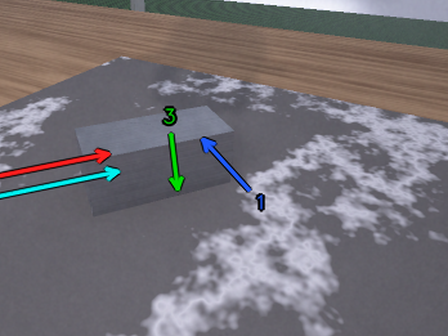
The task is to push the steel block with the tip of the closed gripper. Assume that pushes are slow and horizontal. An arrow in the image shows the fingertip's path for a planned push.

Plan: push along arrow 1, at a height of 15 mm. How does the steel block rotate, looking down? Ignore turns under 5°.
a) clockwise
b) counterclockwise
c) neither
b
